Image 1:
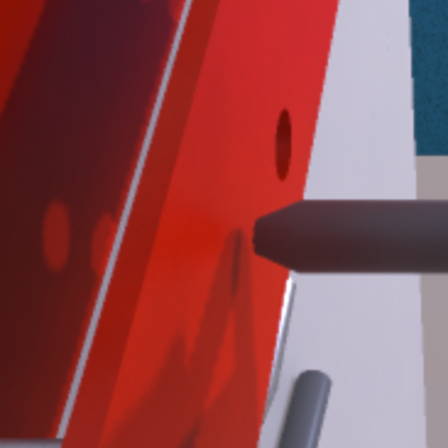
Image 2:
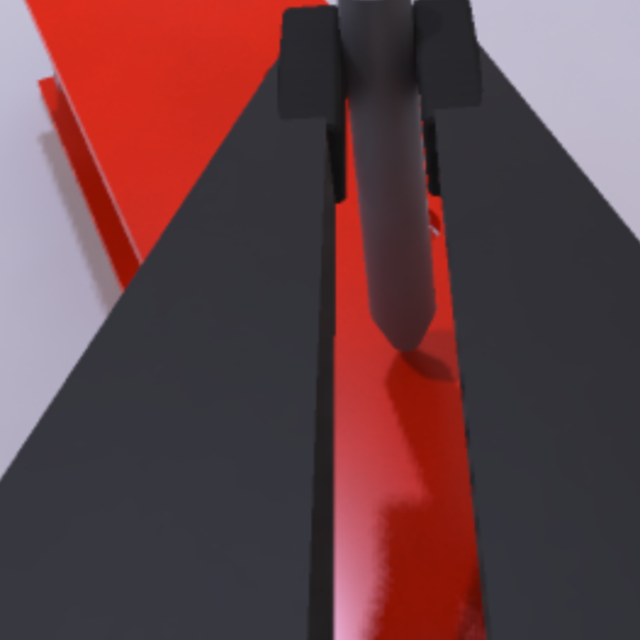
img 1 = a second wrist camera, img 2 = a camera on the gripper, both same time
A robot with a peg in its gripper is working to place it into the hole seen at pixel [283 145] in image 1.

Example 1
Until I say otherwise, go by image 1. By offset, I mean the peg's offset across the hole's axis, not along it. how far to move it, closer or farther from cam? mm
farther, 20.6 mm
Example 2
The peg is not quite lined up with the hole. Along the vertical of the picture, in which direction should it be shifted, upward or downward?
Upward
